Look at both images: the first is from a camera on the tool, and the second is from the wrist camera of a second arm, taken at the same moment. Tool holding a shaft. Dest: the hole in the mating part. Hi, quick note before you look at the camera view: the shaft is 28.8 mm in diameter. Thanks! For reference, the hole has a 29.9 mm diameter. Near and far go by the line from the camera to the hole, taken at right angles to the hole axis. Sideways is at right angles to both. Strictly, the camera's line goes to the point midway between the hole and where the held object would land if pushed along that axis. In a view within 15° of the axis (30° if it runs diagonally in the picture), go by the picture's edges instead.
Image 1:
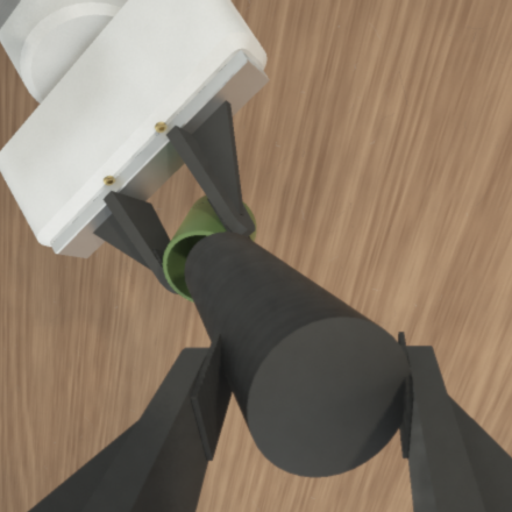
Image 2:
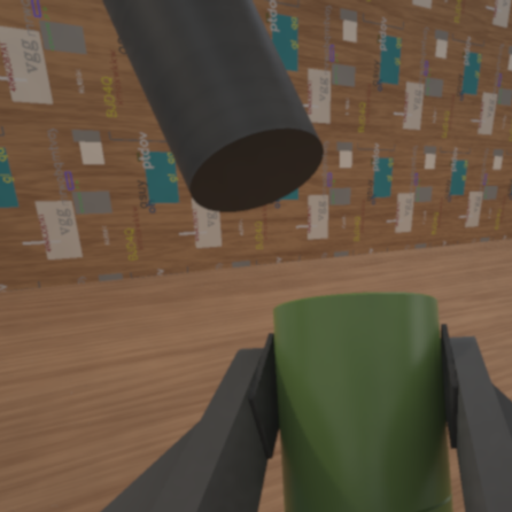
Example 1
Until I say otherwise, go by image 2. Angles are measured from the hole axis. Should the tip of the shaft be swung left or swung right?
It should be swung left.
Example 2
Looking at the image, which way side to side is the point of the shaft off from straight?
Right
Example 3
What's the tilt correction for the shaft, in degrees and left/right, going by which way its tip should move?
21° left
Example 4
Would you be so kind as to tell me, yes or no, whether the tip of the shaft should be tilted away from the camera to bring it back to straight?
Yes
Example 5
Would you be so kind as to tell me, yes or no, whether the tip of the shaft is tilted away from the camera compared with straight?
No
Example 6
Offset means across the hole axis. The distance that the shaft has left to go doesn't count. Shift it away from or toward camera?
Toward
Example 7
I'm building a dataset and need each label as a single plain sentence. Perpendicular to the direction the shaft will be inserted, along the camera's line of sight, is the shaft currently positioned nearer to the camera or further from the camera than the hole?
It is positioned further from the camera.
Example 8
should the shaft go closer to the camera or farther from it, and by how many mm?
closer to the camera, 3.6 mm
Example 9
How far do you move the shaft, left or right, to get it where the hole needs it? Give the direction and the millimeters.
17.9 mm right
